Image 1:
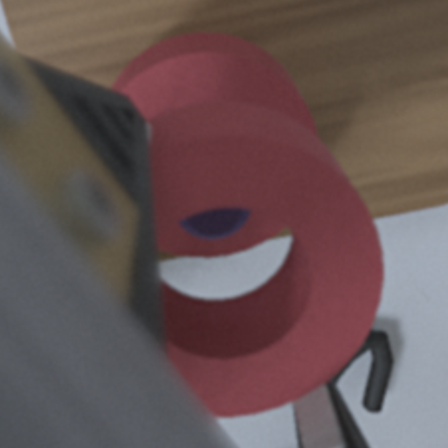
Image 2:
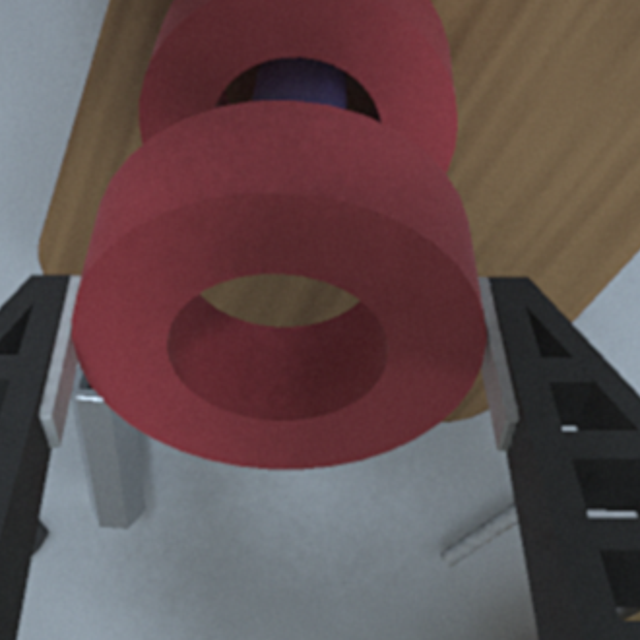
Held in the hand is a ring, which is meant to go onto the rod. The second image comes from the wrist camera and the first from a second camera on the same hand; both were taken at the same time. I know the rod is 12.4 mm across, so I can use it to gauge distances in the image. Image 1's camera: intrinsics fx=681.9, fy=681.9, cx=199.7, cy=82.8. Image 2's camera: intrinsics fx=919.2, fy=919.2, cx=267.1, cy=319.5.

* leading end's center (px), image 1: (217, 233)
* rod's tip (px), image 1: (213, 211)
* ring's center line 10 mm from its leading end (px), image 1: (223, 269)
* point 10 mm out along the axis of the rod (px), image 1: (217, 246)
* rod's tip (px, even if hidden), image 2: (287, 222)
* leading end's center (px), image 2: (281, 258)
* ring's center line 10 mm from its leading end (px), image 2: (278, 325)
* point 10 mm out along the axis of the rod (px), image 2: (281, 280)
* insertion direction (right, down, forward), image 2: [0.08, -0.70, 0.71]
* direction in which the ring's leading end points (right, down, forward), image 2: [0.04, -0.73, 0.68]
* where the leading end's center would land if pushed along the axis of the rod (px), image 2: (285, 223)
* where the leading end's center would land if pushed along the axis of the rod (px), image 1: (215, 211)
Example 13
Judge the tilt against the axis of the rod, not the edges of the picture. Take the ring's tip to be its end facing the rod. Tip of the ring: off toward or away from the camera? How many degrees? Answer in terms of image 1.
Away, 3°
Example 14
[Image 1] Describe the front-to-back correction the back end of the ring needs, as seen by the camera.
Leaning away from the camera
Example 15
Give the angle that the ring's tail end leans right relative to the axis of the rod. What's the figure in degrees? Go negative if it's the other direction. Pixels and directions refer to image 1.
1
